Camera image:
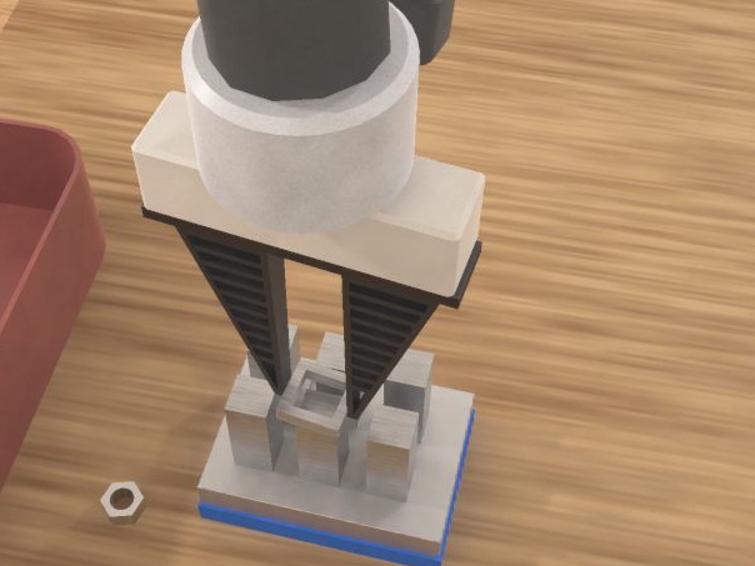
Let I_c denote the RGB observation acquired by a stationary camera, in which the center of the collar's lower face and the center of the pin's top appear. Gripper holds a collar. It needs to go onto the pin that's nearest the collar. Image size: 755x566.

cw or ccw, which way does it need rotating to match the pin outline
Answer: ccw

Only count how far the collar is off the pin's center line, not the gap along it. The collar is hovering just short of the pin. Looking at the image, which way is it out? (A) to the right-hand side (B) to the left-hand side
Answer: B

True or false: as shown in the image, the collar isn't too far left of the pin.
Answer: False
